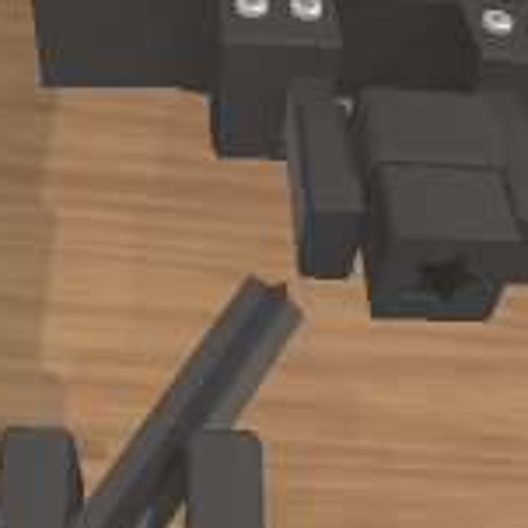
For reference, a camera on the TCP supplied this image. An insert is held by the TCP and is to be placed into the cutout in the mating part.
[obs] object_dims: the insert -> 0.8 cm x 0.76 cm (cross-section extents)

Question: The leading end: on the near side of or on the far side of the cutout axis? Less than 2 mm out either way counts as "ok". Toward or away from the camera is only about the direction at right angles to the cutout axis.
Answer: near side
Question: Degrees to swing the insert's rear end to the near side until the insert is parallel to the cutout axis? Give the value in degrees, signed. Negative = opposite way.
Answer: -8.9
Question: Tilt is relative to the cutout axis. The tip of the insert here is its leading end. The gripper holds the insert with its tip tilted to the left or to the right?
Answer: The tip is tilted to the right.
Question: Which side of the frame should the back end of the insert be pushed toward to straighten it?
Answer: Right
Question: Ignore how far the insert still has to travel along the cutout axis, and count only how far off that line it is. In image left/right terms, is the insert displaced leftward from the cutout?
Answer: Yes
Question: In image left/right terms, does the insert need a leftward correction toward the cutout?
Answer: No
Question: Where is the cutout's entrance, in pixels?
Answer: (444, 282)
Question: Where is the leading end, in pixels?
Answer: (274, 297)
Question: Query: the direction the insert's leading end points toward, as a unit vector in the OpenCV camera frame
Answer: [0.50, -0.72, 0.49]
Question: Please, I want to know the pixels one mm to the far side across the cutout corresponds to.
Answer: 5.0
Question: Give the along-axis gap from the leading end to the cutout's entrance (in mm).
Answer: 4 mm
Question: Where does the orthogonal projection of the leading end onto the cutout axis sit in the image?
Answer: (448, 305)
